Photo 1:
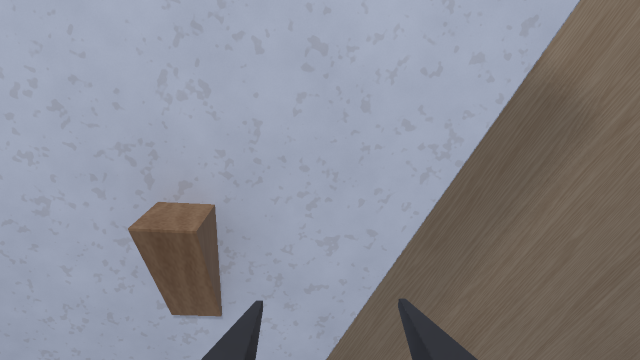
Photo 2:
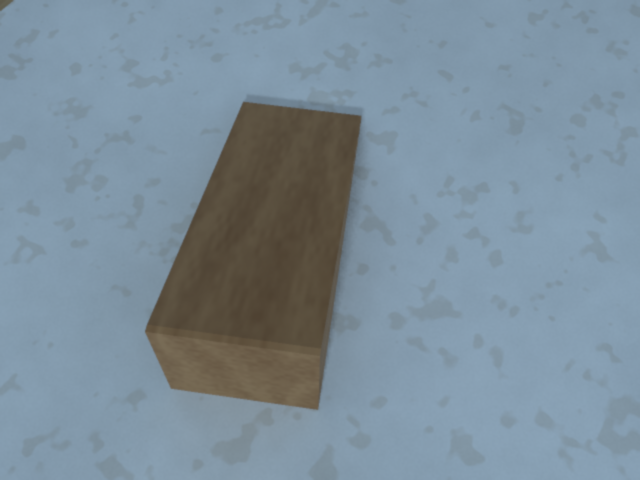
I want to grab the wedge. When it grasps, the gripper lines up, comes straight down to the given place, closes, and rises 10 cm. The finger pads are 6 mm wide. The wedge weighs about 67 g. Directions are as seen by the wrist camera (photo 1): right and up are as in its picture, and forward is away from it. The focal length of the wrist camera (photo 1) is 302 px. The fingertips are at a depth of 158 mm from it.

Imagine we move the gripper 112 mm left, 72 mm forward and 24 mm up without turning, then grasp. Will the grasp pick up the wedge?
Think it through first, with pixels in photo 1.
Open fingertips: (133, 233) and (227, 232)
Their height above the table: 15 mm
Way in: clear.
The fingers overlap it by 22 mm from their tips.
Width at the pads: 44 mm
Once gripped, the pads press on it head-on.
Weight: about 67 g
Center of mass: (184, 256), 22 mm horizontally from the middle of where it's gripped
The pads can hold that.
Answer: Yes
